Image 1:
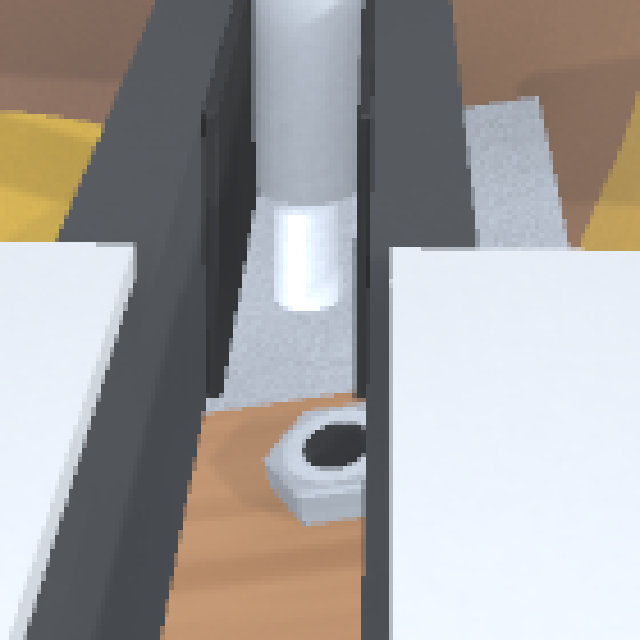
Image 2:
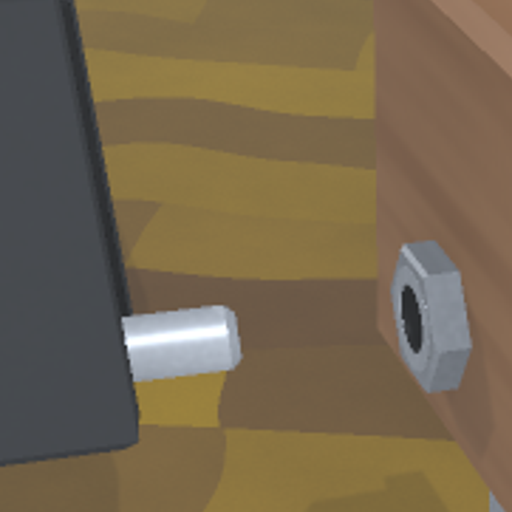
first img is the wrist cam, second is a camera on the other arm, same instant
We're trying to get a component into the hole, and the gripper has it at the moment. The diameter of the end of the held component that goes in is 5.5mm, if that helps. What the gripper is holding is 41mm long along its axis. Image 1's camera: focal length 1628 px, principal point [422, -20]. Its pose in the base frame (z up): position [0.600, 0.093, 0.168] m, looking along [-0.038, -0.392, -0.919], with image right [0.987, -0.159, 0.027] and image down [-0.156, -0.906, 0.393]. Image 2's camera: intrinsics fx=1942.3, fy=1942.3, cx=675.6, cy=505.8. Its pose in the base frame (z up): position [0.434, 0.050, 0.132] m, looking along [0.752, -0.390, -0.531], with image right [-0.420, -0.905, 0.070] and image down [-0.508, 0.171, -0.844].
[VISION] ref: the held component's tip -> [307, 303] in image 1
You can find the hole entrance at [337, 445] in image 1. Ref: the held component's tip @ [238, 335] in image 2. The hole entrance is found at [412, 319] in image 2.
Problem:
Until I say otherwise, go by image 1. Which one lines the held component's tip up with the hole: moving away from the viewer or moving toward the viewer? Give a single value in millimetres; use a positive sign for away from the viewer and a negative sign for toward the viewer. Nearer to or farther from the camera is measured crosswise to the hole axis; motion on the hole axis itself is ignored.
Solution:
0.6
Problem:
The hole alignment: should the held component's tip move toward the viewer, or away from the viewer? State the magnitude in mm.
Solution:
away, 0.6 mm
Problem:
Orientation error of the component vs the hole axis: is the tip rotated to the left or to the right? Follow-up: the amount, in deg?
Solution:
left, 11°
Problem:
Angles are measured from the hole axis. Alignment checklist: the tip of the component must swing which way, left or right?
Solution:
right
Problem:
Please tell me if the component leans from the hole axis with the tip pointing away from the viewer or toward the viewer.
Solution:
toward
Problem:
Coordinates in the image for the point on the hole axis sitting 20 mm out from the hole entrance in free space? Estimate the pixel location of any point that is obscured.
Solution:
[293, 252]
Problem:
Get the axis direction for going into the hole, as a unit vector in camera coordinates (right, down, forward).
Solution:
[0.16, 0.91, 0.39]
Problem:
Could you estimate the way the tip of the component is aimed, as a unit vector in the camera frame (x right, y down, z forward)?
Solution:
[-0.03, 0.95, 0.31]
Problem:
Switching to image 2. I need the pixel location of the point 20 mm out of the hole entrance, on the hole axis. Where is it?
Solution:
[184, 350]
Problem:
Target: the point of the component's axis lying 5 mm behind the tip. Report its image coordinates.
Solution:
[178, 343]
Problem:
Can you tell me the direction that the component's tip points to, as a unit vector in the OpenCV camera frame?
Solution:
[0.97, -0.14, 0.20]
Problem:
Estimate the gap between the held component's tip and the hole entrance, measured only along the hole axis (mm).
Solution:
15.3 mm
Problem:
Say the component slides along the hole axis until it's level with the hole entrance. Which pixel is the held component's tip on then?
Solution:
[410, 312]
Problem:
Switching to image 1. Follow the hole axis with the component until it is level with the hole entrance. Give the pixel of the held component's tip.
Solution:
[340, 448]
